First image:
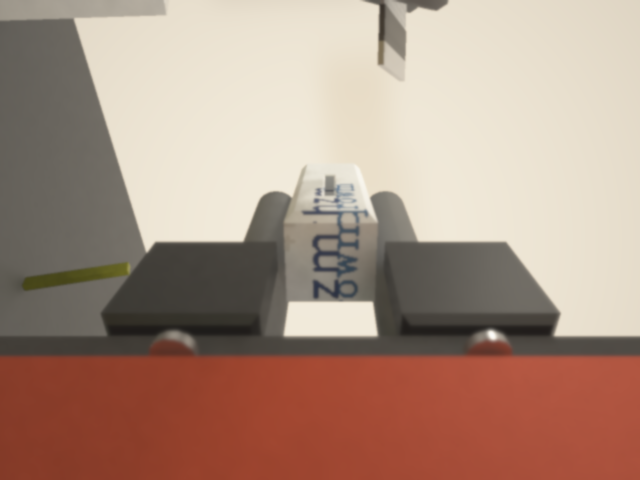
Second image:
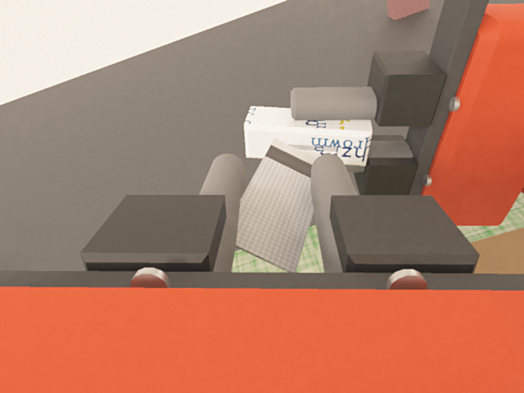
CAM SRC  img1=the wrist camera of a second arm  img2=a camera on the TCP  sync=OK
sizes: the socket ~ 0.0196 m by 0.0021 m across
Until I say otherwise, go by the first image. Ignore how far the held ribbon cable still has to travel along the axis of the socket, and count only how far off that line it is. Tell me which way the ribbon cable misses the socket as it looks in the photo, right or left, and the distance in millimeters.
Right, 12.2 millimeters

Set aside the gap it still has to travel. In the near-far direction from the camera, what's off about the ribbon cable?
It's too far from the camera.

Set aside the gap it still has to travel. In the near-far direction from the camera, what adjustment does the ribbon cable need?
Move it nearer the camera.

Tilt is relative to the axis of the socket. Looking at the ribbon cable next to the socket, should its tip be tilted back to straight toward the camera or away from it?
Its tip should be tilted back away from the camera.
